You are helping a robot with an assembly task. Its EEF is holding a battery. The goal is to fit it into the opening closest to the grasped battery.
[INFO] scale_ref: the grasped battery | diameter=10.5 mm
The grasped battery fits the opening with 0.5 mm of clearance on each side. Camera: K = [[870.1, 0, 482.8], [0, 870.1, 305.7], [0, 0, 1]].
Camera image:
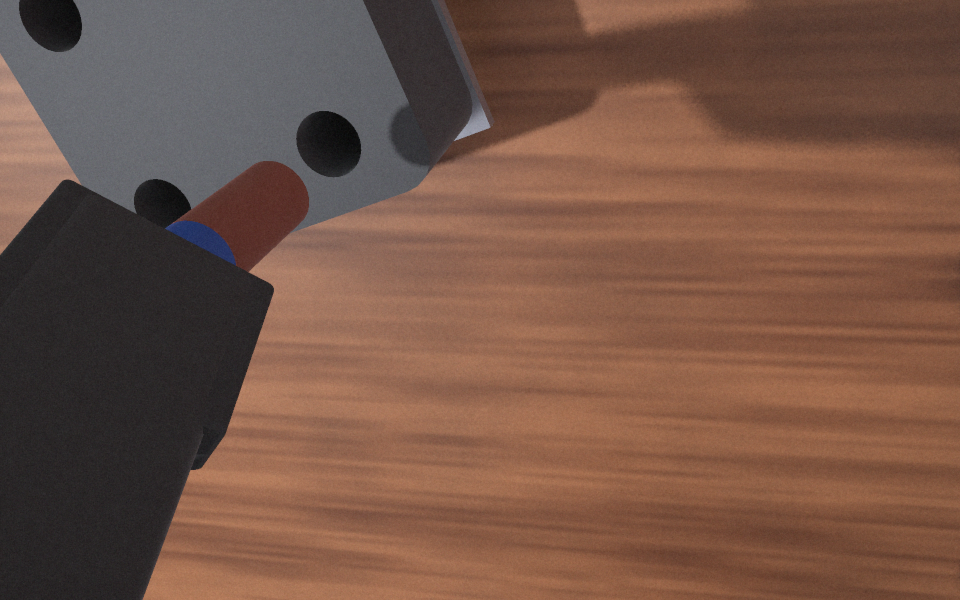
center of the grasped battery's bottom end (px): [276, 194]
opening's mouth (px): [328, 144]
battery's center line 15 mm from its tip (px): [225, 236]
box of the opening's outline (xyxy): [296, 110, 361, 177]
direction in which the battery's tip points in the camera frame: [0.23, -0.47, 0.85]
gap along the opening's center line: 22.6 mm
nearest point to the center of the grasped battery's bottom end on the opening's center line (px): [272, 192]
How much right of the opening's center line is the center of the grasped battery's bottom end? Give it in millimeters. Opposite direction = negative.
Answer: 0.6
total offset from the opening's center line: 0.7 mm
